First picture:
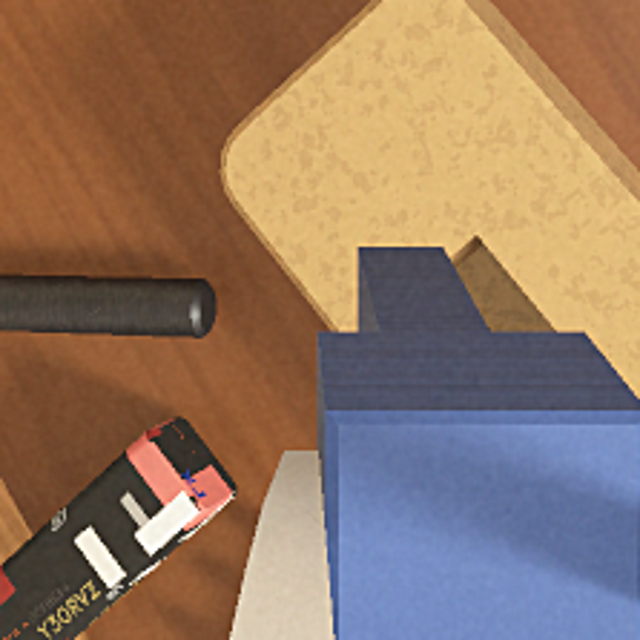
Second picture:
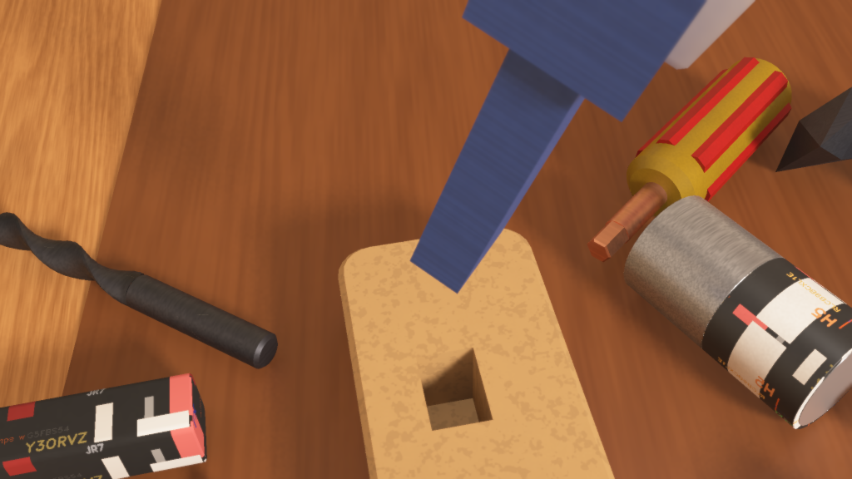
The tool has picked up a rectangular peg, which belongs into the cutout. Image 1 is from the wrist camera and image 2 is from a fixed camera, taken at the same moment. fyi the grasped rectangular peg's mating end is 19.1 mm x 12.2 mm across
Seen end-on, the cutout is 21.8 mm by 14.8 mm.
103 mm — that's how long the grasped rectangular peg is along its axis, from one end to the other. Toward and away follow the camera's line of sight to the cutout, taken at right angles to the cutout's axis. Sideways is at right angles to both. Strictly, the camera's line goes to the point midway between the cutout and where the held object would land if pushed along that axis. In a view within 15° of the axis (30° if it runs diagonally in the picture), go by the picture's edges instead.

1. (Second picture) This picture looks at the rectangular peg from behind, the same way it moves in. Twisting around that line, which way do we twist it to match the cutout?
Counterclockwise.

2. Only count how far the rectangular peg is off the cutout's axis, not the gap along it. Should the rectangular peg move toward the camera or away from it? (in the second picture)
toward

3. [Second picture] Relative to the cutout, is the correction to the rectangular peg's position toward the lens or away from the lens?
Toward the lens

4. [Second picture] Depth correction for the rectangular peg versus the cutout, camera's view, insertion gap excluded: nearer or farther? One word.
nearer

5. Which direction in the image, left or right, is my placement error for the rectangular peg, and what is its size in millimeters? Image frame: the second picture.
Right, 1.2 mm

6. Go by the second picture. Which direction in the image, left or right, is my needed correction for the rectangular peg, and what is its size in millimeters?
Left, 1.2 mm

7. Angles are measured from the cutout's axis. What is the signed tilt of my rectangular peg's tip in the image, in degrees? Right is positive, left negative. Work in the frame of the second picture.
-15°

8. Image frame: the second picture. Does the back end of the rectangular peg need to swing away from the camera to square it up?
Yes

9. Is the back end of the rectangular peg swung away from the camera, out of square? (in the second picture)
No

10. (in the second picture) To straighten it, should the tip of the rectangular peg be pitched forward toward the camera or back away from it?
The tip should be pitched forward toward the camera.
